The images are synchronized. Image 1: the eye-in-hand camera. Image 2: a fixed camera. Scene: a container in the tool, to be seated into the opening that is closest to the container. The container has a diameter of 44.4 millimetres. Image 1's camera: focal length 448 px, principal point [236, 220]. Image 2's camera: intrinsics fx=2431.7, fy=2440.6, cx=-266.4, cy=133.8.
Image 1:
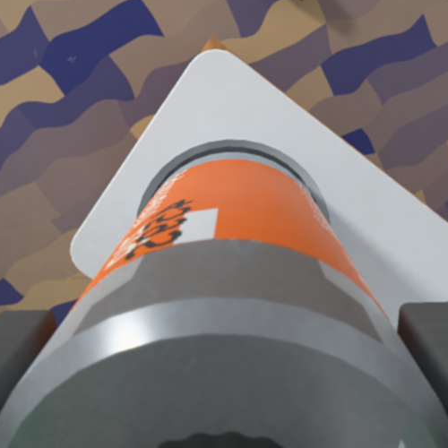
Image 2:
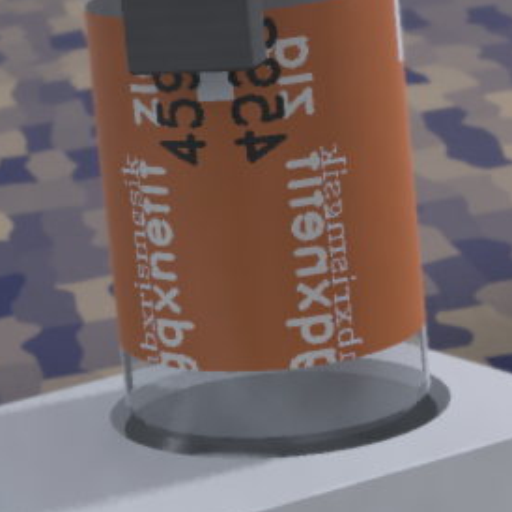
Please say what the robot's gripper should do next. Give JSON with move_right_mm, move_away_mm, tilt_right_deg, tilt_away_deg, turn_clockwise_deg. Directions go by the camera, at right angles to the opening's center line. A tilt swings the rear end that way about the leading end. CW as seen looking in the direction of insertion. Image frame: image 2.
{"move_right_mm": 0.0, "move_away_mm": 0.0, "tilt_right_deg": 0, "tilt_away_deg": 0, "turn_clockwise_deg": 0}
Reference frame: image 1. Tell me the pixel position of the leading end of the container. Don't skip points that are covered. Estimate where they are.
[232, 238]
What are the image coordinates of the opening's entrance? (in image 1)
[232, 237]
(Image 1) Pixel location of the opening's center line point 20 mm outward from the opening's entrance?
[231, 269]
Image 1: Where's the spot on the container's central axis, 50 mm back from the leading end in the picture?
[229, 352]
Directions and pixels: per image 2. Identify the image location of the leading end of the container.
[277, 402]
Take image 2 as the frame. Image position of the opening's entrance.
[277, 403]
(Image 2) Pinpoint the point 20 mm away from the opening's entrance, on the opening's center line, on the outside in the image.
[265, 273]
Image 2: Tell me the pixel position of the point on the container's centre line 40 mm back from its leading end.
[252, 140]
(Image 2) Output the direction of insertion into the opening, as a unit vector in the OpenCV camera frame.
[0.13, 0.98, 0.17]
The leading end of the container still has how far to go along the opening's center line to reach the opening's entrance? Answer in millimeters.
0.2 mm
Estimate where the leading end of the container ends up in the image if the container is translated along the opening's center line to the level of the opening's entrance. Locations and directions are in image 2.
[277, 403]
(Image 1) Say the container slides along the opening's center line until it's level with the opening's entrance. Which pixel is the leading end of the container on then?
[232, 237]
